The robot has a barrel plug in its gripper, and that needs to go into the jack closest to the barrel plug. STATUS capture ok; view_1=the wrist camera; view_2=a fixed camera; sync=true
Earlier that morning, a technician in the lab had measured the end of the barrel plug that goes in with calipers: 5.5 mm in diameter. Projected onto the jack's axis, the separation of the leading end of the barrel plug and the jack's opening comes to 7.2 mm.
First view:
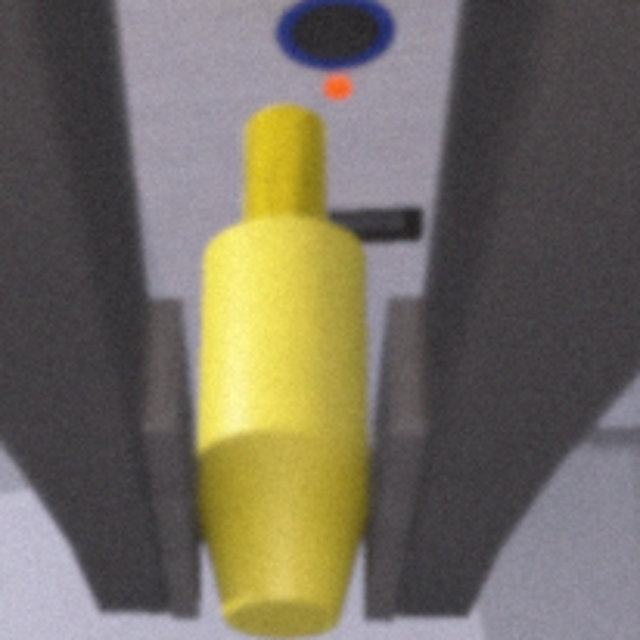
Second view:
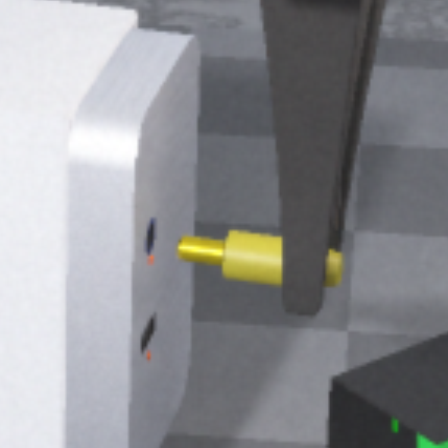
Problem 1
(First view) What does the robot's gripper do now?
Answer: Shift the barrel plug 3 mm right. Then slide it straight in.
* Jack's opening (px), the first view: [335, 32]
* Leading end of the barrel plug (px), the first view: [285, 120]
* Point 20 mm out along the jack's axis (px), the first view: [337, 284]
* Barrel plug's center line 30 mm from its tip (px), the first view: [282, 534]
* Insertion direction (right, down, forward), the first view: [0.05, -0.92, 0.40]
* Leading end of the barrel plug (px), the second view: [179, 247]
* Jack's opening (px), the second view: [150, 236]
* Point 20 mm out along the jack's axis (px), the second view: [240, 248]
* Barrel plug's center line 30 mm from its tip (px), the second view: [315, 266]
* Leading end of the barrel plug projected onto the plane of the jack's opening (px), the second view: [146, 242]
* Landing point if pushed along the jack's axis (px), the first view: [286, 34]
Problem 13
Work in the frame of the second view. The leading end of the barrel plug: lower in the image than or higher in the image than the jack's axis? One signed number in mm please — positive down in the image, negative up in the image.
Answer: 2
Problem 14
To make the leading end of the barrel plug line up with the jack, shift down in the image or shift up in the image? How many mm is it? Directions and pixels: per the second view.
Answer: Up, 2 mm
